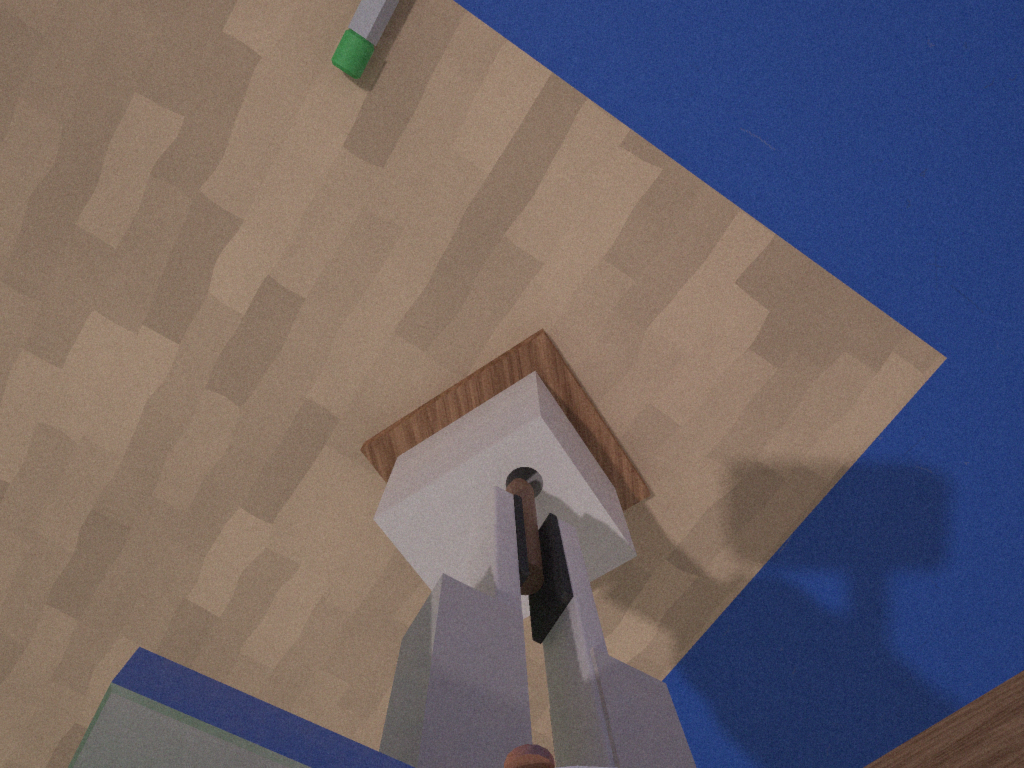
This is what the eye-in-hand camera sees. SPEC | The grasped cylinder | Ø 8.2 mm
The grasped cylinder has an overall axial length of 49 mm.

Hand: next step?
Shift the grasped cylinder 1.6 mm right. Then slide it straight in.
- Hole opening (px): (524, 483)
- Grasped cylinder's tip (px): (518, 486)
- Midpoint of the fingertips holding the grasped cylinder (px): (522, 524)
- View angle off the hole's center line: 26°
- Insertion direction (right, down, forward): [0.00, -0.31, 0.95]
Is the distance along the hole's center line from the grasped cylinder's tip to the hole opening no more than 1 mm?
Yes
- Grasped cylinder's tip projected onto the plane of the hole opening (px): (518, 485)
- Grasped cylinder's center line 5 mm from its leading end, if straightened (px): (519, 494)
